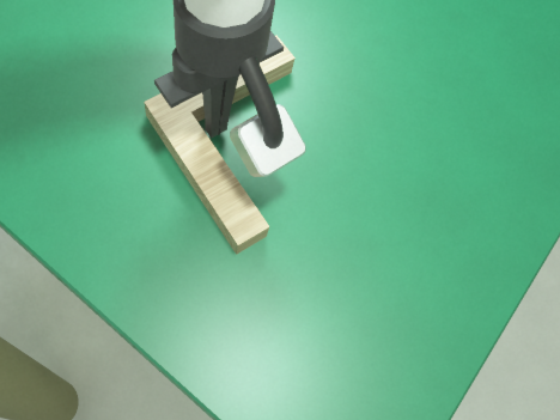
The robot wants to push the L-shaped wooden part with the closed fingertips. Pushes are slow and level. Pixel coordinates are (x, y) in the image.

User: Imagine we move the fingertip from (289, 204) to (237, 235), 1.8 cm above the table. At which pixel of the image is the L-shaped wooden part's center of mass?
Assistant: (217, 128)

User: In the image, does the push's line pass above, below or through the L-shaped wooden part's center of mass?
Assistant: Below it

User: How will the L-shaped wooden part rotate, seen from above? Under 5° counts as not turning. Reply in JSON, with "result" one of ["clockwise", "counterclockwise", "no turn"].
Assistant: {"result": "clockwise"}
